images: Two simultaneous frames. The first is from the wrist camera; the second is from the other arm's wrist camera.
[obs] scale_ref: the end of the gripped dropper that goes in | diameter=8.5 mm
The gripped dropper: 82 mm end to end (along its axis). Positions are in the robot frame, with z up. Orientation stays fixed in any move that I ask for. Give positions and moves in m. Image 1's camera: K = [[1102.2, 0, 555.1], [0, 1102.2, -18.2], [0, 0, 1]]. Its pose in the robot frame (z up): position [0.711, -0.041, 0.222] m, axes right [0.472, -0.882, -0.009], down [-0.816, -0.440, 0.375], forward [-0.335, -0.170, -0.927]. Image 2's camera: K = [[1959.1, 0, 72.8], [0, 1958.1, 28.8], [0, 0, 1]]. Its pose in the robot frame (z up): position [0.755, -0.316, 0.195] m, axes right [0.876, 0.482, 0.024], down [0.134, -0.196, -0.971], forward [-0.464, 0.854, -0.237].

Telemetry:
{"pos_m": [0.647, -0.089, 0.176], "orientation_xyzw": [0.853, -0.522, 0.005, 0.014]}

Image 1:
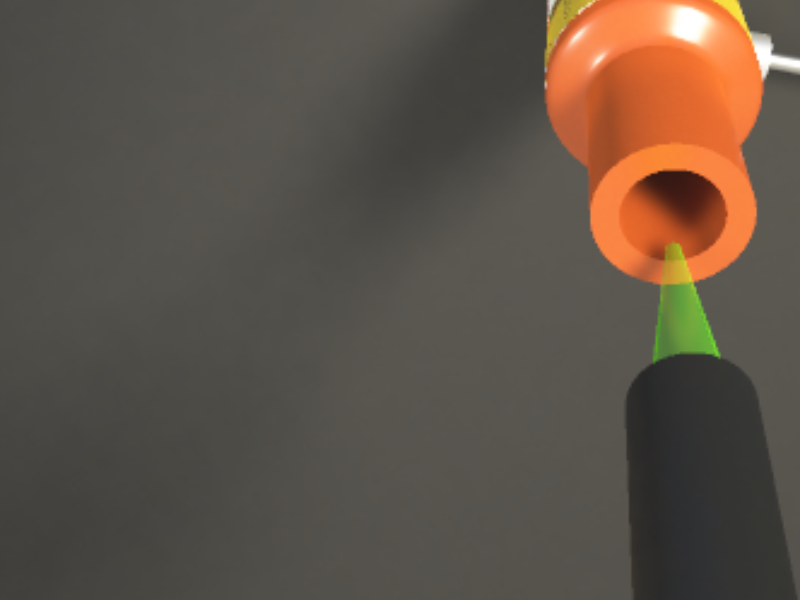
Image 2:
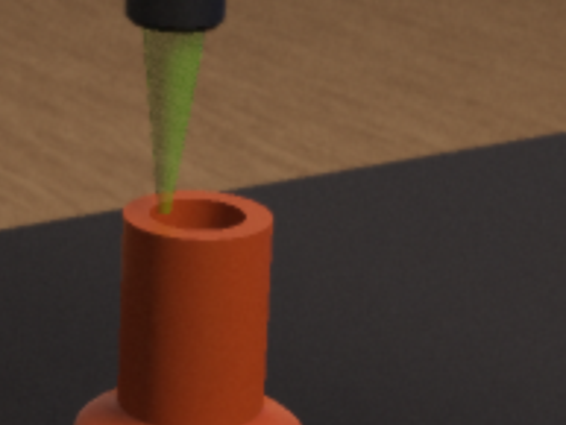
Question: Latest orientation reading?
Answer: [0.853, -0.522, 0.005, 0.014]

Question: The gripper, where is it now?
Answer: [0.647, -0.089, 0.176]

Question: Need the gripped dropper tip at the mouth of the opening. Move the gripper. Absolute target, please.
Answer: [0.651, -0.087, 0.176]
